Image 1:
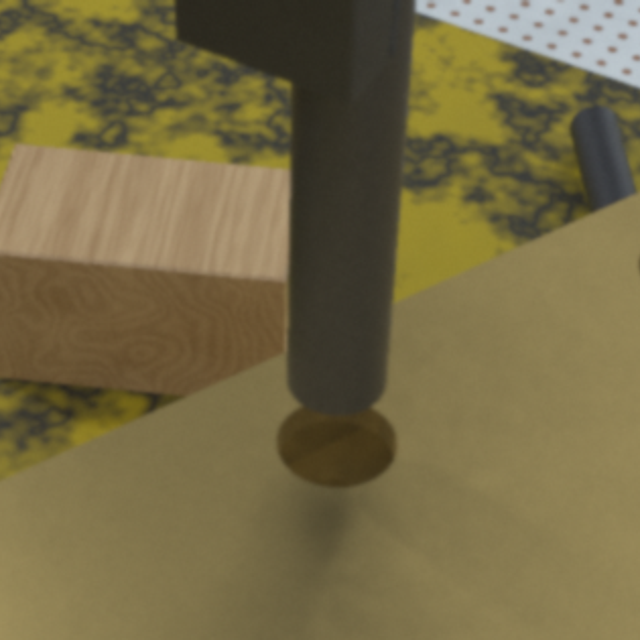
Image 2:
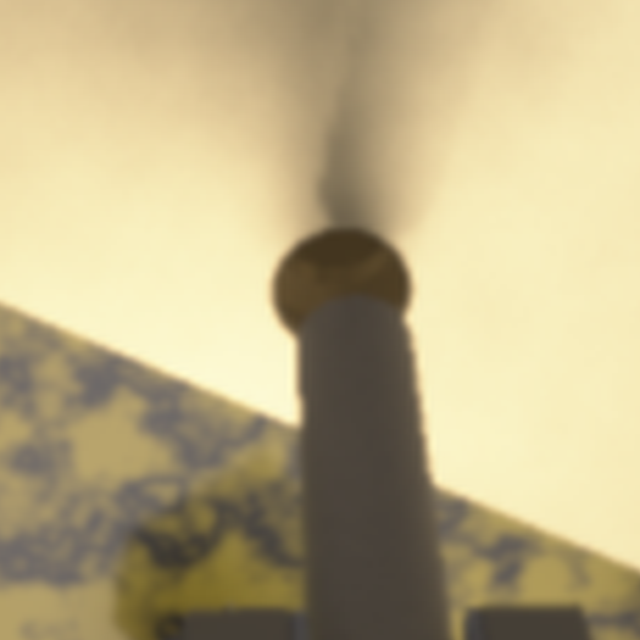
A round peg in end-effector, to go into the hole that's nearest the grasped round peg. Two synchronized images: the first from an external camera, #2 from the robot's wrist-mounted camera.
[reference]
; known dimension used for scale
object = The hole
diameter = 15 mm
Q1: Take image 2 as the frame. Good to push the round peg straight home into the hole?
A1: Yes. It's lined up and straight, so push it straight in.

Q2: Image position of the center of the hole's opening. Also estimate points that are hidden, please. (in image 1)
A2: (337, 442)

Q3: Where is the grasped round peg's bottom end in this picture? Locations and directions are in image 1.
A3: (336, 379)

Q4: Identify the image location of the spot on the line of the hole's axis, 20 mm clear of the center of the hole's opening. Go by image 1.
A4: (342, 322)

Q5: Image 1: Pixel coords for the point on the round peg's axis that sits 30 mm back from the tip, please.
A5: (346, 176)

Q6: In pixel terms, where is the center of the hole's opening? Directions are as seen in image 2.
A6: (341, 292)

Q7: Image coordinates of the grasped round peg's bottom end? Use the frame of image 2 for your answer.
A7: (354, 348)

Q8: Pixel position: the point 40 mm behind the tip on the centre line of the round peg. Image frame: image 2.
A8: (376, 594)

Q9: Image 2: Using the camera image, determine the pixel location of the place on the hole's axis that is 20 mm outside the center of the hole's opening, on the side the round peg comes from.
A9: (349, 393)

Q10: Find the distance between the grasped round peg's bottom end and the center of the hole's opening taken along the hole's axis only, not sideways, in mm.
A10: 11.7 mm

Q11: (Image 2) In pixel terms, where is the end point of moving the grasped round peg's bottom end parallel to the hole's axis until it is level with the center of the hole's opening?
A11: (349, 292)

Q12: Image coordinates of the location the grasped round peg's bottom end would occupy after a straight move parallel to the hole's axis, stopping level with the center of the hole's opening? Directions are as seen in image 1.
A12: (333, 446)
